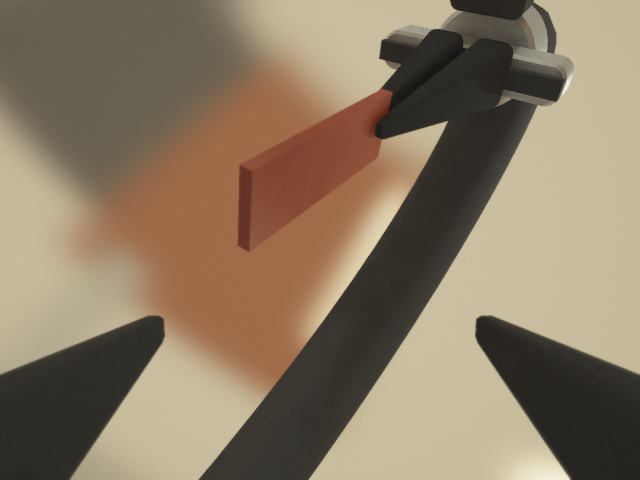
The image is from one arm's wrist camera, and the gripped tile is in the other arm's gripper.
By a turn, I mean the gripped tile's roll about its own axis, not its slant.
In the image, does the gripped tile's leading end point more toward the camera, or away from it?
toward
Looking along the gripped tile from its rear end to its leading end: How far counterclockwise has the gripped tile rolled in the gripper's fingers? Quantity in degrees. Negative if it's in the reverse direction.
+4
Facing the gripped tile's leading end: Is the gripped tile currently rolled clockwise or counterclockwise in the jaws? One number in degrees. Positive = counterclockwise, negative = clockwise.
-4
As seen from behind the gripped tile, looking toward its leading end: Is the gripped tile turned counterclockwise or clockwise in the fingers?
counterclockwise
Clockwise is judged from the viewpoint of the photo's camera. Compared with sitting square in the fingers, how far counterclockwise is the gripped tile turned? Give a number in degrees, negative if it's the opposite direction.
-4
